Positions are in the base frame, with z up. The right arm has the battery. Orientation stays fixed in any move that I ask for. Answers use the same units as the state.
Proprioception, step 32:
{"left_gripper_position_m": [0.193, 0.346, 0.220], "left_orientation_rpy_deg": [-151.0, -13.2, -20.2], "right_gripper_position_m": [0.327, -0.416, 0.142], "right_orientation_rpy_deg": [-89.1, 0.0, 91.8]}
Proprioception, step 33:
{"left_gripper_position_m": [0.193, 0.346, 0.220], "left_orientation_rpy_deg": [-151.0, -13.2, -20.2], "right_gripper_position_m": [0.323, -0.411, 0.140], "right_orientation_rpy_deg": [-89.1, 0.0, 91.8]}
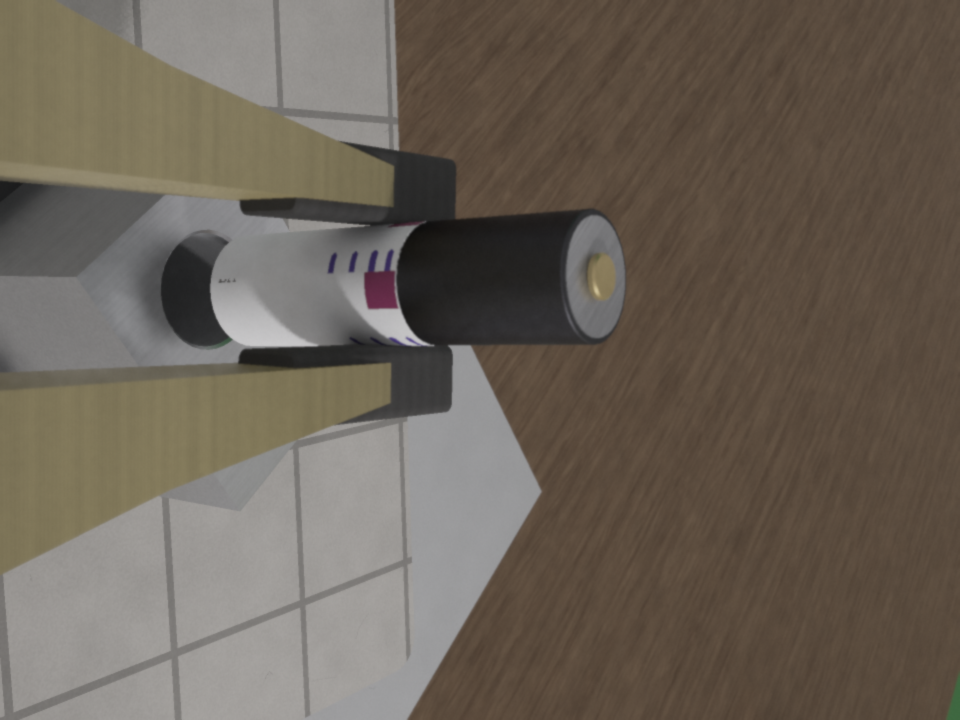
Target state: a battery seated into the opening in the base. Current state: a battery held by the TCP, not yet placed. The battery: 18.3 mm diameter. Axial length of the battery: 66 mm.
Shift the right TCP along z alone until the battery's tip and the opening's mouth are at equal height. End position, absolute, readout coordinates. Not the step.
[0.323, -0.411, 0.131]
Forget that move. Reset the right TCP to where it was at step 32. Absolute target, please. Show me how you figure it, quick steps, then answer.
Now at [0.323, -0.411, 0.140]
Move by [0.004, -0.005, 0.002]
x: 0.323 + 0.004 = 0.327
y: -0.411 - 0.005 = -0.416
z: 0.140 + 0.002 = 0.142
Answer: [0.327, -0.416, 0.142]
